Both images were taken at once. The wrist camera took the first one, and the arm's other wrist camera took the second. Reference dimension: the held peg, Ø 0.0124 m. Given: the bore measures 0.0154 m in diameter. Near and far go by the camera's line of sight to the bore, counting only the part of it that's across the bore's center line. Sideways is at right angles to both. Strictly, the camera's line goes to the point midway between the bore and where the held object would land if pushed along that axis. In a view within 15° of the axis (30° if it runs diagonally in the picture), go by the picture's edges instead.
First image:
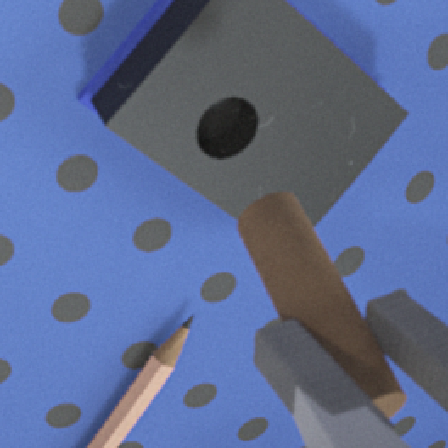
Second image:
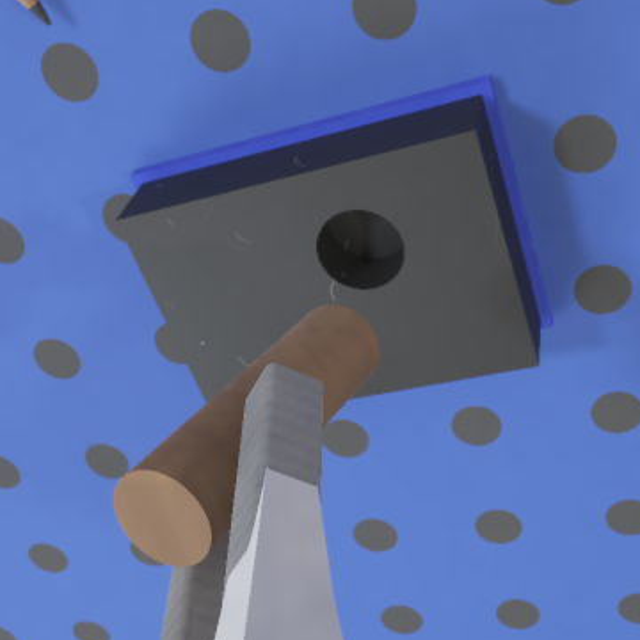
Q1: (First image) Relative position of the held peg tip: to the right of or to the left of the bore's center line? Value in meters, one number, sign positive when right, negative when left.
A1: -0.0053

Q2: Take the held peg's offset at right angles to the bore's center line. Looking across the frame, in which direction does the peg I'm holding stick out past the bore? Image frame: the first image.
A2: To the left.

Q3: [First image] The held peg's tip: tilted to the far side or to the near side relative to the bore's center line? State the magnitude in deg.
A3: Near side, 14.1 degrees

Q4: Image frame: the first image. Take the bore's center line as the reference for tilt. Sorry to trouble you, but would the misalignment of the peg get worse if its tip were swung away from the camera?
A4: No
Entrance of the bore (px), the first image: (227, 128)
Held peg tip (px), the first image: (267, 215)
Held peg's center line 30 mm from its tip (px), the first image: (332, 341)
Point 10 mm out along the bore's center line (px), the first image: (244, 147)
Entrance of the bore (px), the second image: (360, 250)
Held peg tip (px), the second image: (339, 345)
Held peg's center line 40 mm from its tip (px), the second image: (188, 493)
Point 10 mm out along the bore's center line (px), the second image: (350, 280)
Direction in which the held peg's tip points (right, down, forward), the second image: [0.41, -0.48, 0.77]
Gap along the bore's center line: 0.0377 m
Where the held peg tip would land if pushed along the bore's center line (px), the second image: (377, 221)
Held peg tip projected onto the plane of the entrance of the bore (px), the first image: (200, 133)
